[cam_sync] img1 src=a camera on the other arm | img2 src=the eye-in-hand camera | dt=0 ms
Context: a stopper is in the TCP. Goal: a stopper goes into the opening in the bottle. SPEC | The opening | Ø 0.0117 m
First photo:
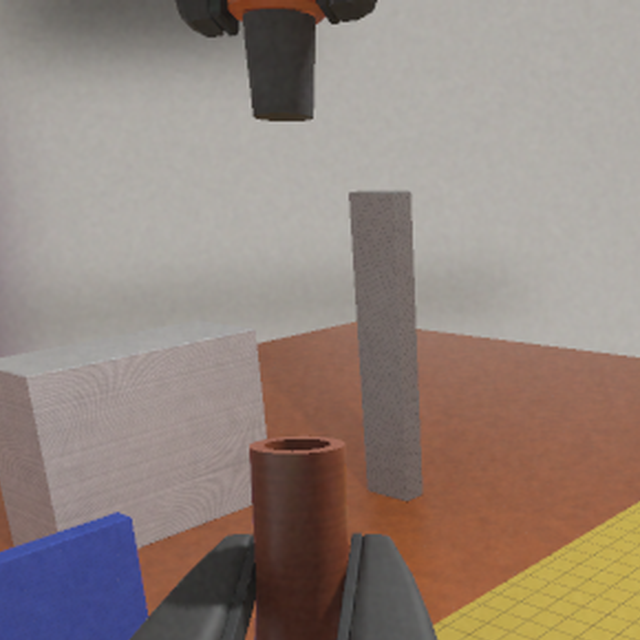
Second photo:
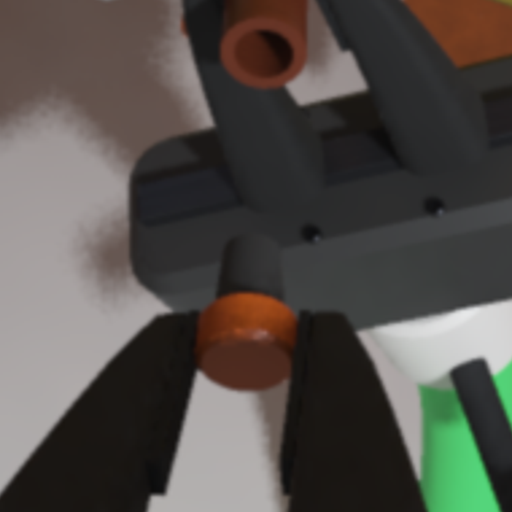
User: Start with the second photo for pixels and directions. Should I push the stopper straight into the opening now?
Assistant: Yes. It's lined up and straight, so push it straight in.
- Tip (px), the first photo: (283, 117)
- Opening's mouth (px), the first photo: (297, 444)
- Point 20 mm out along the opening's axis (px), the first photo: (292, 328)
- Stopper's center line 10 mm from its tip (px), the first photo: (280, 48)
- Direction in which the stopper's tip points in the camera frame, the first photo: [0.00, 0.96, 0.28]
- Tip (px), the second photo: (252, 253)
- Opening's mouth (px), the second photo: (263, 54)
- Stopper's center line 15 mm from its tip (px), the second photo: (248, 324)
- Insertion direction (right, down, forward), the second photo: [-0.03, -0.76, 0.65]
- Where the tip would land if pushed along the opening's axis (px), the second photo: (263, 54)
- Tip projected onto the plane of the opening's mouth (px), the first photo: (297, 444)
